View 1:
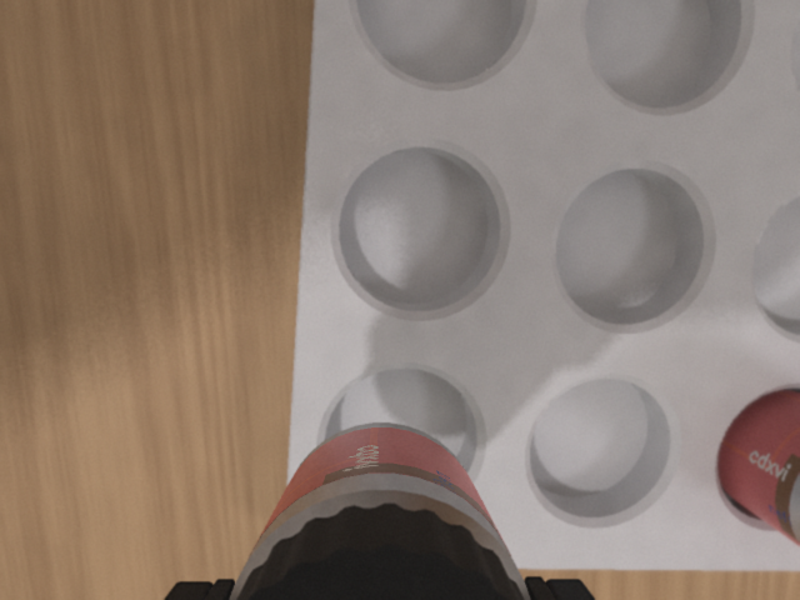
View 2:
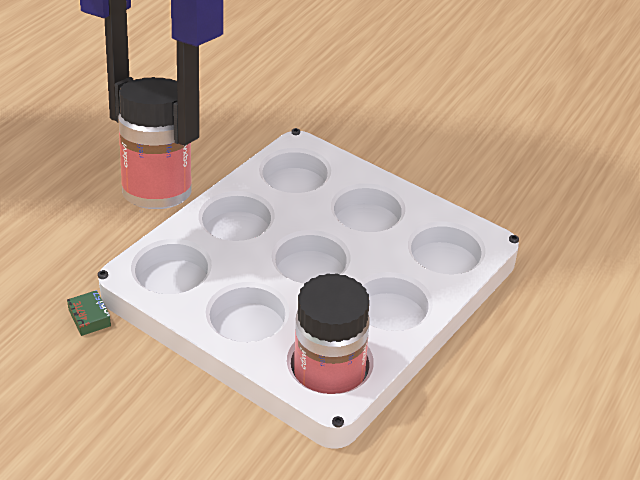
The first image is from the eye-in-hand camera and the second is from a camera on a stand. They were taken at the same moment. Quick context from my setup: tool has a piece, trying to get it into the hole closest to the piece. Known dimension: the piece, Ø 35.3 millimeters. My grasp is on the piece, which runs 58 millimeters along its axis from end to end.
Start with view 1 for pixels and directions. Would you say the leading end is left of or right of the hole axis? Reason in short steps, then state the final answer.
Leading end at (381, 517), hole at (402, 445)
Gap along the axis ≈ 42.6 mm
Pushed straight in, it lands at (365, 432)
Its miss has a component of 33.0 px left
Scale that way ≈ 4.02 px/mm
Offset = 33.0 / 4.02 = 8.2 mm
Answer: Left
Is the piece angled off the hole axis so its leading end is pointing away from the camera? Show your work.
If it were straight, the piece would be seen about 29° from end-on
It's seen about 18° from end-on
Its rear end leans 29 - 18 = 11° toward the camera, so its leading end points away from the camera
Answer: Yes
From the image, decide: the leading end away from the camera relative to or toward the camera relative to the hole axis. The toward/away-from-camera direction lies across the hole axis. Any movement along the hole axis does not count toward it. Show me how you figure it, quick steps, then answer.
View 1: leading end at (381, 517), hole at (402, 445)
View 2: leading end at (157, 194), hole at (171, 265)
Let g be the gap along the axis, d the offset away from view 1's camera, and s the offset to the right in view 1
s ≈ -8.2 mm
In view 1 it looks 10.8 mm out along the axis: 0.4 g + 0.92 d + 0.06 s = 10.8
In view 2 it looks 37.3 mm out along the axis: 0.73 g - 0.61 d - 0.33 s = 37.3
Solving: g = 42.3 mm, d = -6.1 mm
Answer: Toward
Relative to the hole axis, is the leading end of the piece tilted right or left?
Right
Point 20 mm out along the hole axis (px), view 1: (414, 480)
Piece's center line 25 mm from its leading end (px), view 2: (155, 150)
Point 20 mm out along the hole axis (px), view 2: (169, 238)
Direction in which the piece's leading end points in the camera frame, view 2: [-0.05, 0.86, 0.51]
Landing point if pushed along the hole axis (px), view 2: (162, 254)
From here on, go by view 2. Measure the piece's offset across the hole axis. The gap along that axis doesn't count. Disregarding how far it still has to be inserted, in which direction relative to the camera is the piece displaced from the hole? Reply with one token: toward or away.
away
